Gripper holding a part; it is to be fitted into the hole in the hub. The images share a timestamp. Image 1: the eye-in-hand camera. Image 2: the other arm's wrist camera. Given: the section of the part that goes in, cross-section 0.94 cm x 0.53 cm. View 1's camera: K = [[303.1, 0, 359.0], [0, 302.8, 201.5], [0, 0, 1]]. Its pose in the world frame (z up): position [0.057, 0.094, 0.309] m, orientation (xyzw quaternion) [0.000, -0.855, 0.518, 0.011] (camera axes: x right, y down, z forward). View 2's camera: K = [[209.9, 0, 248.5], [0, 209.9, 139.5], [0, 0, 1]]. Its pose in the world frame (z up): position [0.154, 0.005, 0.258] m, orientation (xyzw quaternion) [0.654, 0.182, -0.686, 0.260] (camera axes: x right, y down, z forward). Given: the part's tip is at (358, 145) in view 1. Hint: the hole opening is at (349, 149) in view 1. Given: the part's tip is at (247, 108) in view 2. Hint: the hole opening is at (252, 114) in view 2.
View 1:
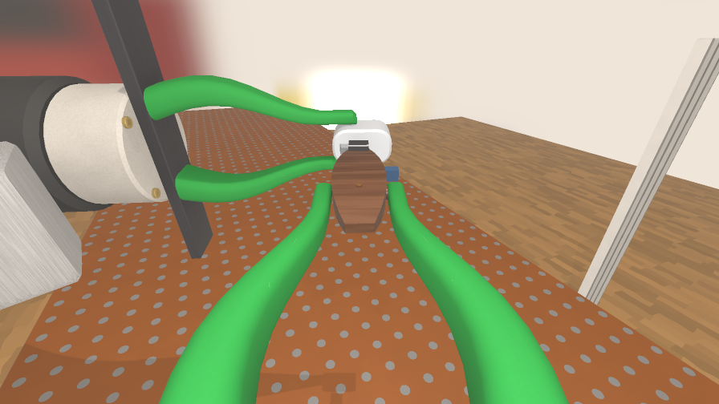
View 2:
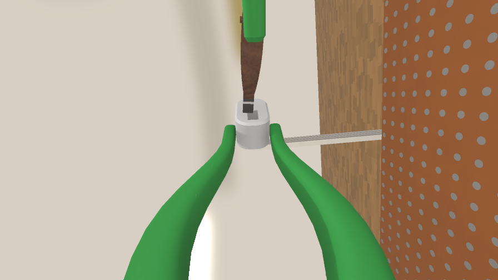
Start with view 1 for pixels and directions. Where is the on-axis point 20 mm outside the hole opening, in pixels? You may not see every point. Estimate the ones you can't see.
(348, 166)

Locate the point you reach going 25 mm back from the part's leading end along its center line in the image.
(358, 172)

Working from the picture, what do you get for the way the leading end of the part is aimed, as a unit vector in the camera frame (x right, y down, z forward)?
[-0.01, -0.60, 0.80]

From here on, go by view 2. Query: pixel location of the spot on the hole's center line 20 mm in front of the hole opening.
(251, 77)

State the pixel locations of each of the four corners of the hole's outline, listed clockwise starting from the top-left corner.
(247, 110), (257, 110), (258, 119), (247, 119)

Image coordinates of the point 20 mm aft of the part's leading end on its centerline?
(249, 71)

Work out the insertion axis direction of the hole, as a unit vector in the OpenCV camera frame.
[0.03, 0.80, 0.60]

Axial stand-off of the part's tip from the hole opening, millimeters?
1 mm

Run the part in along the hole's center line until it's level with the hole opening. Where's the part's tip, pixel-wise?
(247, 111)

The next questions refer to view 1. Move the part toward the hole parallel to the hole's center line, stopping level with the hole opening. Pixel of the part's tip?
(358, 144)

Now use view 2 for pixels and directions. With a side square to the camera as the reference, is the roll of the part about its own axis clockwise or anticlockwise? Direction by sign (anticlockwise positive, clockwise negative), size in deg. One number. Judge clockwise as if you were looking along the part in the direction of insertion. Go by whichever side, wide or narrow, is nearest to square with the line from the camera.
2

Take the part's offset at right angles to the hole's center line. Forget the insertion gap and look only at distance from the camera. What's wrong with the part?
Too far from the camera.

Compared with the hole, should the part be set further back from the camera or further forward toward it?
Further forward

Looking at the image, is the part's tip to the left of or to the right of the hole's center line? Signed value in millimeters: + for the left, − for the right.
3

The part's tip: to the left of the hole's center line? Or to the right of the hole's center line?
Left

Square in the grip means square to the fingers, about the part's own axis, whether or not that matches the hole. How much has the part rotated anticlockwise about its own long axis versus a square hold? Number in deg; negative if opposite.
0

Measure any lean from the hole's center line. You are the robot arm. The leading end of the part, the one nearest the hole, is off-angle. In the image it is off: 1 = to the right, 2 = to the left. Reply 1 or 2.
2

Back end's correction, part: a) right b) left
b

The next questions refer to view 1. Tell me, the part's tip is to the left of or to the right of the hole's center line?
Right

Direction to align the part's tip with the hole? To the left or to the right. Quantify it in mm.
4 mm left
